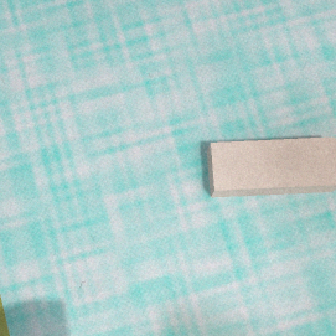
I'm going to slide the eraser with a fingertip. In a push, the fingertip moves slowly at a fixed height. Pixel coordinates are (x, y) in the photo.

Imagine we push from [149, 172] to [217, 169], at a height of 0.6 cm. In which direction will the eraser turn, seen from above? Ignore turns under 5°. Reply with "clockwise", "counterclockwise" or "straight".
straight

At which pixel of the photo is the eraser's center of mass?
[272, 167]

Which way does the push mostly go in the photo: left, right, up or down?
right
